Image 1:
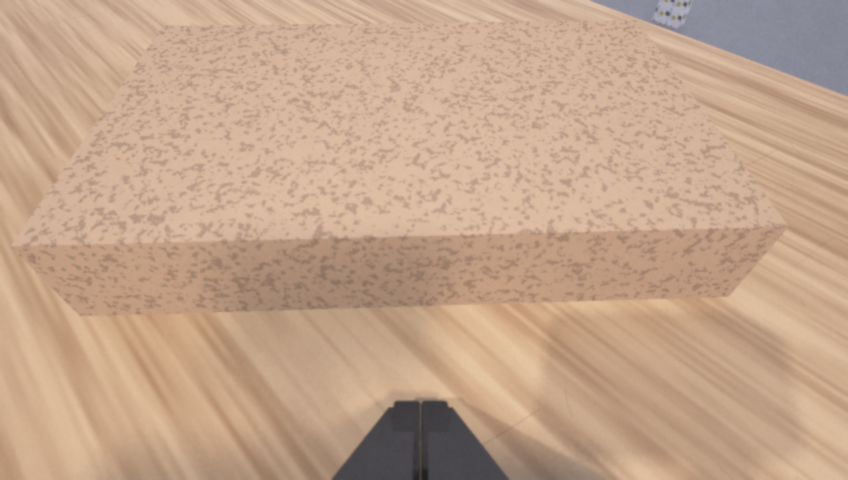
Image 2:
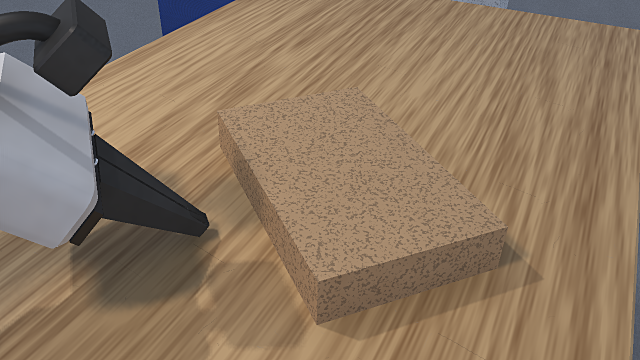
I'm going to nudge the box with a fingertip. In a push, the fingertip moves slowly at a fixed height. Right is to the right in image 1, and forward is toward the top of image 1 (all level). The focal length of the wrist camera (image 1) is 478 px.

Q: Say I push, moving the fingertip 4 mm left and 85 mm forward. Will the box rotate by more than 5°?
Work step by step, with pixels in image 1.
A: The push goes from [420, 421] to [411, 197].
In image 1, it goes mostly up.
The center of mass is at [406, 142]. Projected to the push's height, it's at [407, 162].
The push's line passes through the center of mass.
Pushing up, through the center of mass, slides it with almost no turn.
Answer: No.

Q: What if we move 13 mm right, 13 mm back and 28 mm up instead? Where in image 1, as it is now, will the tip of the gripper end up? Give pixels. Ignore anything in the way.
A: [486, 433]

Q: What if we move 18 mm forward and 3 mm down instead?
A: [420, 365]

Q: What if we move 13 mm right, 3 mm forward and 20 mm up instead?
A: [476, 378]

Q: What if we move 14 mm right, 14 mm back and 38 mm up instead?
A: [499, 421]
